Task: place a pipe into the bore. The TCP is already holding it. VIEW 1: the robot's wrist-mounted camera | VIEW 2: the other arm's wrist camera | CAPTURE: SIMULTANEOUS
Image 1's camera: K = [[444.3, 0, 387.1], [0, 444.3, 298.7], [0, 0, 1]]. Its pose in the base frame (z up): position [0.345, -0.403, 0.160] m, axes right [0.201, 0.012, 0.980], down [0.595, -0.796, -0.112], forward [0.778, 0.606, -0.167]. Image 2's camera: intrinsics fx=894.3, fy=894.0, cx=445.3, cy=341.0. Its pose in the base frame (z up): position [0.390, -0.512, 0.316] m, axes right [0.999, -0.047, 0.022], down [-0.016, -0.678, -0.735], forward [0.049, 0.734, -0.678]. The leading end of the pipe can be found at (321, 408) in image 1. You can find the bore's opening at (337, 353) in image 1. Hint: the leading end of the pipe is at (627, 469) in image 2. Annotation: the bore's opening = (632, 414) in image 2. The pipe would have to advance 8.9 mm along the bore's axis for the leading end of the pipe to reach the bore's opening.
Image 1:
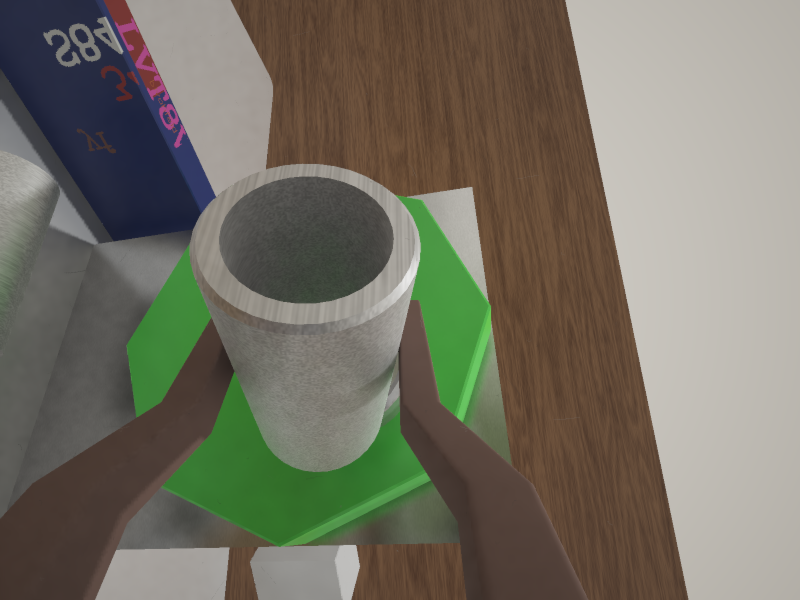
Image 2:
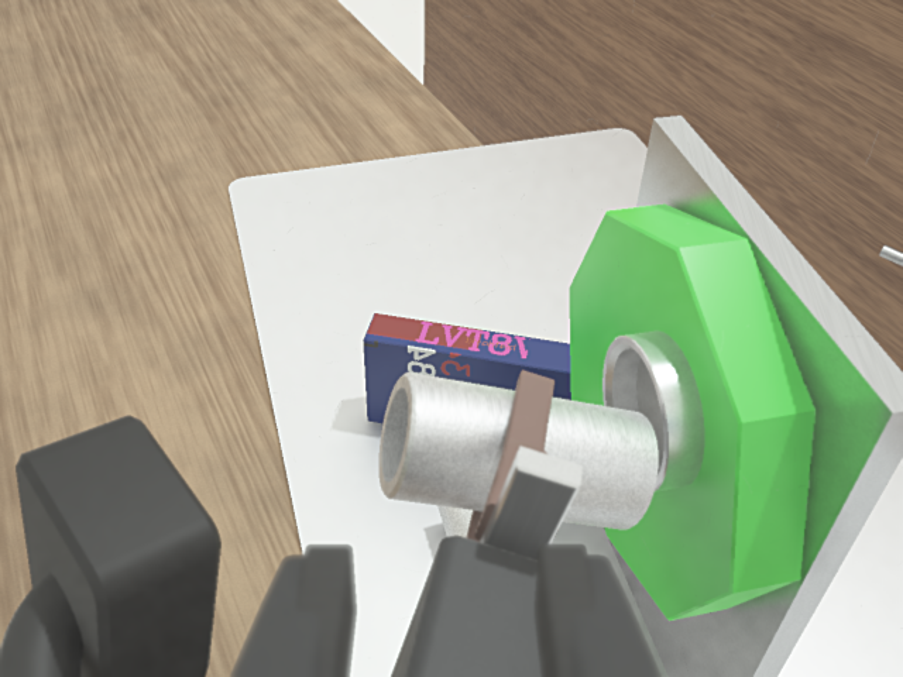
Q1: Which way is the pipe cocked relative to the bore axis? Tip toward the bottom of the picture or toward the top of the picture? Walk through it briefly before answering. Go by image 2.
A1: Tip at (627, 469)
50 mm back along its center line: (461, 444)
If it were straight, that would be at (455, 500)
The difference has a component of 53.9 px toward the top of the picture
At about 3.73 px/mm, that's 53.9 / 3.73 = 14.5 mm
Its tail end leans asin(14.5 / 50) = 17° that way, so its tip points toward the bottom of the picture
So: down

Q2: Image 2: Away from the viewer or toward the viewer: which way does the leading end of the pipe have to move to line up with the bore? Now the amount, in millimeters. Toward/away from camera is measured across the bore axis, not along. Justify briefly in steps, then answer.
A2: Image 2: tip at (627, 469), bore at (632, 414)
Image 1: tip at (321, 408), bore at (337, 353)
Let g be the gap along the axis, d the offset away from image 2's camera, and s the offset downward in image 2
s ≈ 15.6 mm
In image 2 it looks 4.3 mm out along the axis: 0.93 g + 0.37 d - 0.01 s = 4.3
In image 1 it looks -8.2 mm out along the axis: 0.45 g + 0.87 d - 0.19 s = -8.2
Solving: g = 9.0 mm, d = -10.7 mm
So: away, 10.7 mm

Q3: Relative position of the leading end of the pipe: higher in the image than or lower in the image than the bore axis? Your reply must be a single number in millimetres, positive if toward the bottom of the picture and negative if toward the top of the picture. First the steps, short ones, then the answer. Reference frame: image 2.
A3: Tip at (627, 469), bore at (632, 414)
Gap along the axis ≈ 8.9 mm
Pushed straight in, it lands at (656, 464)
Its miss has a component of 54.0 px toward the bottom of the picture
Scale that way ≈ 3.46 px/mm
Offset = 54.0 / 3.46 = 15.6 mm
So: +15.6

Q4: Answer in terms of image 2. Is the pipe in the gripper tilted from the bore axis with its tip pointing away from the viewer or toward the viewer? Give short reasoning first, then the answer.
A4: If it were straight, the pipe would be seen about 70° from end-on
It's seen about 62° from end-on
Its tail end leans 70 - 62 = 8° toward the viewer, so its tip points away from the viewer
So: away
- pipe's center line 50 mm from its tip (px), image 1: (313, 304)
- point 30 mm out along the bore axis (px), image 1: (302, 312)
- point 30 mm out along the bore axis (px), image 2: (536, 429)
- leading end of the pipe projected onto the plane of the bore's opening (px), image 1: (331, 414)
